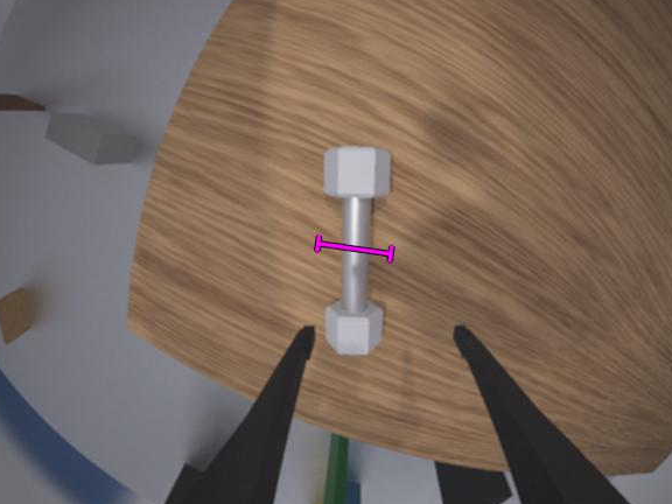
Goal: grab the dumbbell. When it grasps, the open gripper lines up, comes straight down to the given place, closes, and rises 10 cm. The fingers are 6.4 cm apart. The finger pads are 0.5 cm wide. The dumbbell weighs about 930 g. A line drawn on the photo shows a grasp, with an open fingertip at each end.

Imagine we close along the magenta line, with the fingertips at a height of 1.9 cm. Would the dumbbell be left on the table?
No
